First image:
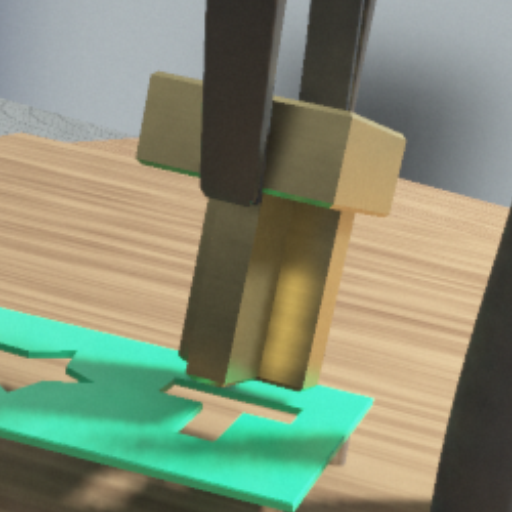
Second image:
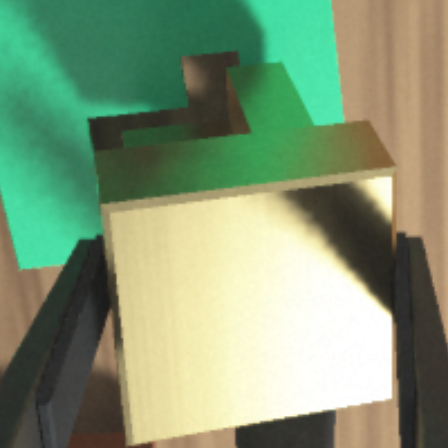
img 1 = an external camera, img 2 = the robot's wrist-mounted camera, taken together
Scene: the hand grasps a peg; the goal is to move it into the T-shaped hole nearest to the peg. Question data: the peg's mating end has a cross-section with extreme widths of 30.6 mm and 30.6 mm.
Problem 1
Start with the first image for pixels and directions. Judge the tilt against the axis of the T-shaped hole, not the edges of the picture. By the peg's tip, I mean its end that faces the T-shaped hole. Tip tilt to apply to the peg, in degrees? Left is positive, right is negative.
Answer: -4°
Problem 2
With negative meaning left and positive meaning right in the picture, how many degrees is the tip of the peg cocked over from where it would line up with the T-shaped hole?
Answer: -4°
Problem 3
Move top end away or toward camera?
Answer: toward
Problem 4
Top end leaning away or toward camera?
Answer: away
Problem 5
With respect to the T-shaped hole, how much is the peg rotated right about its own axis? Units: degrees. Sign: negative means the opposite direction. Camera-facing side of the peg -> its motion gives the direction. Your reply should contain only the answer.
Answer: -5
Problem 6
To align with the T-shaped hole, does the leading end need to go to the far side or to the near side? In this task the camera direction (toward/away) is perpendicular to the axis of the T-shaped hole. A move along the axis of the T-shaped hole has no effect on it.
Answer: Near side
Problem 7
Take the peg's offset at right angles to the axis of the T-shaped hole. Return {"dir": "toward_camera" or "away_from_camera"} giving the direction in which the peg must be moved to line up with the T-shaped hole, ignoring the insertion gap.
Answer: {"dir": "toward_camera"}
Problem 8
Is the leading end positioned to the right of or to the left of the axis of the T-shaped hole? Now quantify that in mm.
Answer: Right, 2.0 mm
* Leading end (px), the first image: (230, 378)
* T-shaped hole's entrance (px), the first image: (216, 413)
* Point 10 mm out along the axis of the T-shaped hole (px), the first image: (222, 370)
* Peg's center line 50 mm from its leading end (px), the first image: (277, 149)
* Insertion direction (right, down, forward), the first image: [-0.17, 0.91, 0.39]
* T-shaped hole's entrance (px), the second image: (169, 131)
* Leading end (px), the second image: (204, 140)
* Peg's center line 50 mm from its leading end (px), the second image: (249, 279)
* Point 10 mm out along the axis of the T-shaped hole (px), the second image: (165, 155)
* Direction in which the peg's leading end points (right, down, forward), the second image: [-0.29, -0.42, 0.86]
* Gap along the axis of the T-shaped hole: 5.9 mm
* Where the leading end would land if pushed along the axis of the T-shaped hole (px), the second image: (206, 126)
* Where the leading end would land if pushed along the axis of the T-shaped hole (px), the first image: (227, 403)
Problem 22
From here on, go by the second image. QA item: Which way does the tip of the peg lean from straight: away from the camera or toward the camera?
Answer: The tip leans 2° away from the camera.
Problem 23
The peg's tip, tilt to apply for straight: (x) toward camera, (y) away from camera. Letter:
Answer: x
